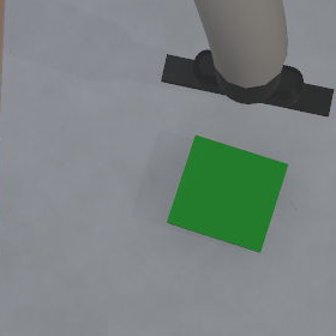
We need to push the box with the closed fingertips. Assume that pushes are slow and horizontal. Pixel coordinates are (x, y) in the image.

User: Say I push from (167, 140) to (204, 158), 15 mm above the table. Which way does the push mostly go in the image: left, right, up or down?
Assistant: right

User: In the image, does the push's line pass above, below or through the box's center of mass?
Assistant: Above it

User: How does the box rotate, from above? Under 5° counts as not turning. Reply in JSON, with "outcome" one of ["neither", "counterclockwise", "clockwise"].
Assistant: {"outcome": "clockwise"}
